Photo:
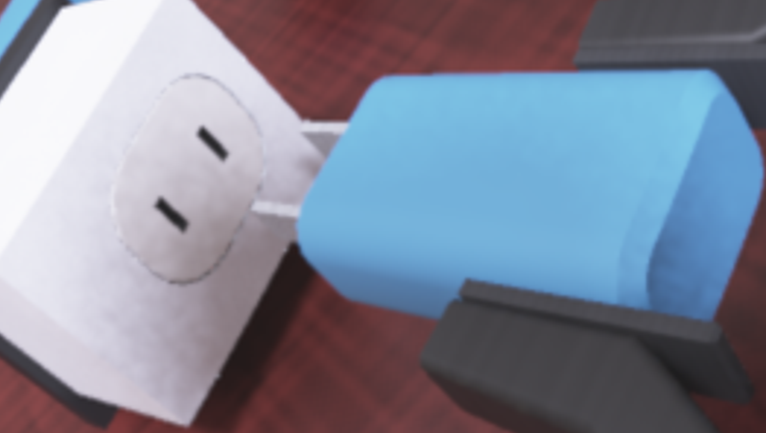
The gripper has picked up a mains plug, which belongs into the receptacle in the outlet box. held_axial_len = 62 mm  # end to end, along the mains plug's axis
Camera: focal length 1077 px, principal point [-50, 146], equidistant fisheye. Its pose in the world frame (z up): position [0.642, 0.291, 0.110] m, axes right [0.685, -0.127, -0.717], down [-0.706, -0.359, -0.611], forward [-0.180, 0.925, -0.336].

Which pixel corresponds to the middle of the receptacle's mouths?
[192, 178]
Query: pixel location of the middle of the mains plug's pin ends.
[290, 180]
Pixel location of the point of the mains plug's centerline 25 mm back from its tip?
[426, 193]
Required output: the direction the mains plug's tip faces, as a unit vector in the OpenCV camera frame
[-0.35, -0.04, 0.94]
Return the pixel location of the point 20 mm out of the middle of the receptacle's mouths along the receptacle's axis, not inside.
[289, 178]
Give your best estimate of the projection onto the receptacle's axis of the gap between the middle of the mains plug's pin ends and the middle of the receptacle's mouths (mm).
19.4 mm
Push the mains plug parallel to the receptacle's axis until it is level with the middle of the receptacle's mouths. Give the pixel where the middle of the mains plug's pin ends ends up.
[197, 179]
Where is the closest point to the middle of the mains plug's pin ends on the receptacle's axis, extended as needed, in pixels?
[285, 178]
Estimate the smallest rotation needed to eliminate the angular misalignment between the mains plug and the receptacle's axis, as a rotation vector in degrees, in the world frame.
[2, 1, 6]
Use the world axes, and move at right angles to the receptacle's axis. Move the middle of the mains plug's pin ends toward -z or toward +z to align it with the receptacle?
+z
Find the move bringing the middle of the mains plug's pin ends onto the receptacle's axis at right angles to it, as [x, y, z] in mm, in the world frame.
[-0.4, -0.2, 0.8]
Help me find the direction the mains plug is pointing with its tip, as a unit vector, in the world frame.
[-0.38, 0.92, -0.04]
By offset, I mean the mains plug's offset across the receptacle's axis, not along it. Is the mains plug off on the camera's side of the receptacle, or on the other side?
the other side
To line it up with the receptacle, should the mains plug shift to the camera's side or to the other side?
the camera's side
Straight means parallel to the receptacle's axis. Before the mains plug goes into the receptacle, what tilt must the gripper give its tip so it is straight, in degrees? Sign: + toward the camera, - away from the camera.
+6°
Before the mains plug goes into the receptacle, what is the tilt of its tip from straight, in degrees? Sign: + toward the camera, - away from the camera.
-6°
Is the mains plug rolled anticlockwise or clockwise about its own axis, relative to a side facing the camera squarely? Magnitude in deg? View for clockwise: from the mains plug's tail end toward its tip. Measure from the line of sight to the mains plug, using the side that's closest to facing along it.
clockwise, 32°
